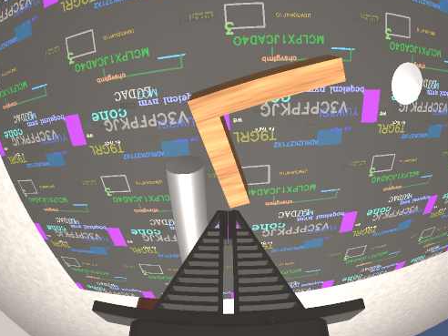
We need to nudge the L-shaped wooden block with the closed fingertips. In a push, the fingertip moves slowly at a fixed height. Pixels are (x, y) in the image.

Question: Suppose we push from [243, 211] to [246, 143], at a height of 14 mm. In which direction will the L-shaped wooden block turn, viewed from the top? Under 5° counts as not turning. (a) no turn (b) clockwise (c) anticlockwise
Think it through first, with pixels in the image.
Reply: In the image, it goes mostly up.
The center of mass is at [248, 117].
The push's line passes through the center of mass.
Pushing up, through the center of mass, slides it with almost no turn.
Answer: a
